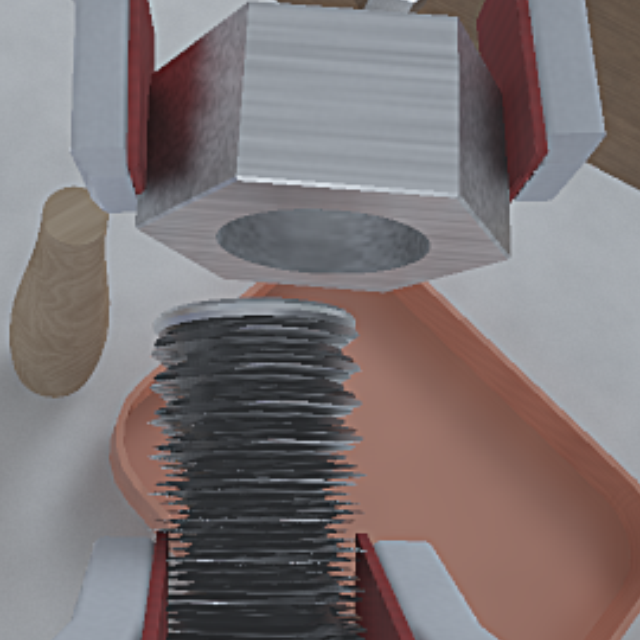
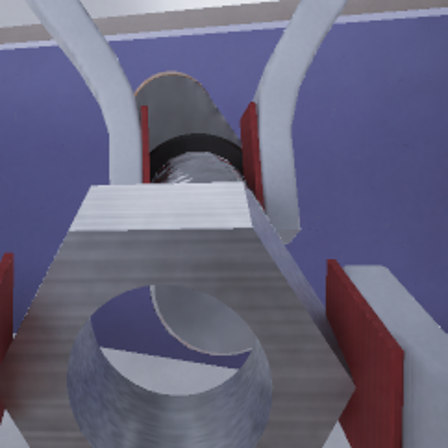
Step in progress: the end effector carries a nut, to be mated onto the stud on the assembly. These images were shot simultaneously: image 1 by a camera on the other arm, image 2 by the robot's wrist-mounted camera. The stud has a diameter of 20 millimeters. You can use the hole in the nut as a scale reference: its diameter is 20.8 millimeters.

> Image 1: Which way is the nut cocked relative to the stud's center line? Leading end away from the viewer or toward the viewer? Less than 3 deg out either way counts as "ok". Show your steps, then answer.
Leading end at (321, 244)
10 mm back along its center line: (325, 150)
If it were straight, that would be at (317, 149)
The difference has a component of 1.1 px away from the viewer
At about 3.57 px/mm, that's 1.1 / 3.57 = 0.3 mm
Its tail end leans asin(0.3 / 10) = 2° that way, so its leading end points toward the viewer
Final answer: ok
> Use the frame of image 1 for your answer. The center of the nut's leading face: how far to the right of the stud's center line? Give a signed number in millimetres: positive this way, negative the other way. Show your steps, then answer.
Leading end at (321, 244), stud at (253, 318)
Gap along the axis ≈ 7.4 mm
Pushed straight on, it lands at (324, 319)
Its miss has a component of 71.4 px to the right
Scale that way ≈ 10.49 px/mm
Offset = 71.4 / 10.49 = 6.8 mm
Final answer: 6.8
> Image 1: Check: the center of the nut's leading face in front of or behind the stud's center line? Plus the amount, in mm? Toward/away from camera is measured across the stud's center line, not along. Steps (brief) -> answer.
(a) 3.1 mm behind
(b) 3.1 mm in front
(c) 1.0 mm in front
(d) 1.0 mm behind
Image 1: leading end at (321, 244), stud at (253, 318)
Image 2: leading end at (173, 312), stud at (222, 285)
Let g be the gap along the axis, d the offset away from image 1's camera, and s the offset to the right in image 1
s ≈ 6.8 mm
In image 1 it looks 7.1 mm out along the axis: 0.98 g - 0.2 d + 0.01 s = 7.1
In image 2 it looks 1.5 mm out along the axis: 0.37 g + 0.88 d - 0.31 s = 1.5
Solving: g = 7.4 mm, d = 1.0 mm
Final answer: d
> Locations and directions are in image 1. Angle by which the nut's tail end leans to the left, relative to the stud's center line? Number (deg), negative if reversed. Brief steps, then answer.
Leading end at (321, 244)
10 mm back along its center line: (325, 150)
If it were straight, that would be at (317, 149)
The difference has a component of 8.0 px to the right
At about 9.95 px/mm, that's 8.0 / 9.95 = 0.8 mm
Its tail end leans asin(0.8 / 10) = 5° that way, so its leading end points to the left
Final answer: -5
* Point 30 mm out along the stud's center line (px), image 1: (247, 37)
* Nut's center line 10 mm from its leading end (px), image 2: (170, 352)
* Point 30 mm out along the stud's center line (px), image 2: (258, 406)
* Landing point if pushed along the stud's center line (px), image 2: (170, 289)
